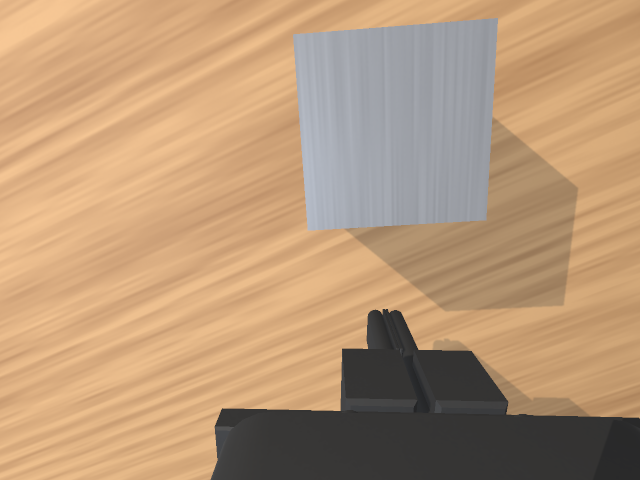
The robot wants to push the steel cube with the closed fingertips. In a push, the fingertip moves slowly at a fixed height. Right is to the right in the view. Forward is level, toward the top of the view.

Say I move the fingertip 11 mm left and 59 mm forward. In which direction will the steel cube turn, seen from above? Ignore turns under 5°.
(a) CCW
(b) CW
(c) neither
b

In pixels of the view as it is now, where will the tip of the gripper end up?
(359, 167)

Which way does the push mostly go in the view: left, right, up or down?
up

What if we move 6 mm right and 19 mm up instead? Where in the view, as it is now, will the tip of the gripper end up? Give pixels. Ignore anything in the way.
(412, 357)
